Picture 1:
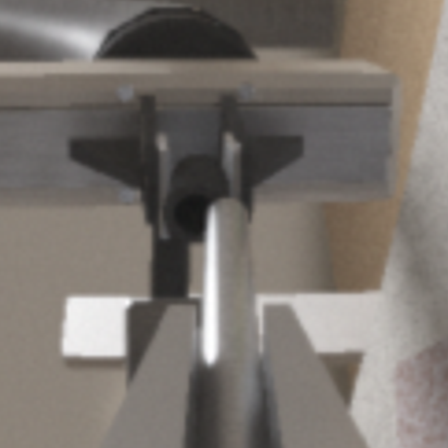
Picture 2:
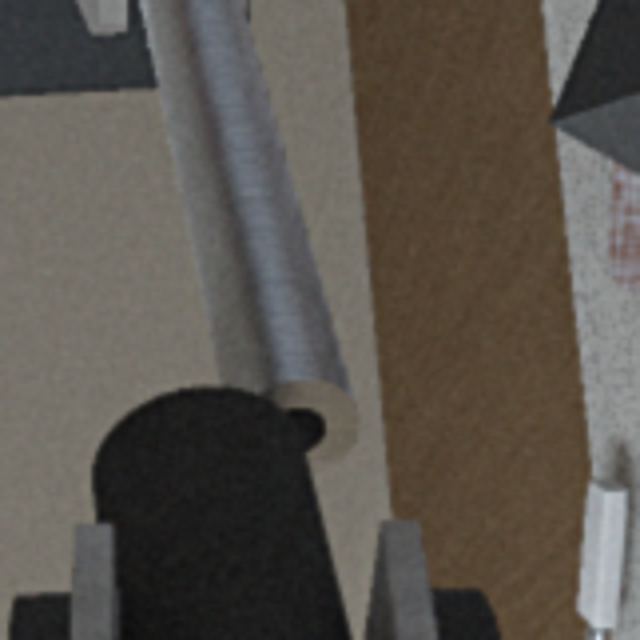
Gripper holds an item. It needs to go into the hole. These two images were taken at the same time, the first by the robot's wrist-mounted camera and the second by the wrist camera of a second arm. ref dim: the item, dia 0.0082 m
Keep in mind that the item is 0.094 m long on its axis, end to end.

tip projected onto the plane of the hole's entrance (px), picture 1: (227, 213)
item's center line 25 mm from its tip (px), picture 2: (239, 202)
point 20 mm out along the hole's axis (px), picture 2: (161, 271)
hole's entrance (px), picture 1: (195, 214)
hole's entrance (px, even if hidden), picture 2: (198, 469)
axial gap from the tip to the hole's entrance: 3.0 mm
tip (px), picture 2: (296, 431)
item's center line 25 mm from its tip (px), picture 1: (228, 259)
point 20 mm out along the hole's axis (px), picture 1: (191, 245)
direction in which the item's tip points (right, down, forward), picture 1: [-0.01, -0.24, 0.97]
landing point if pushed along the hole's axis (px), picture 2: (303, 464)
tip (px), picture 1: (227, 217)
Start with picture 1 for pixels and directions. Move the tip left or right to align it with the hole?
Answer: left
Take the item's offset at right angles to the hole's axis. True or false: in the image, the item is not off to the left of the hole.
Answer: True
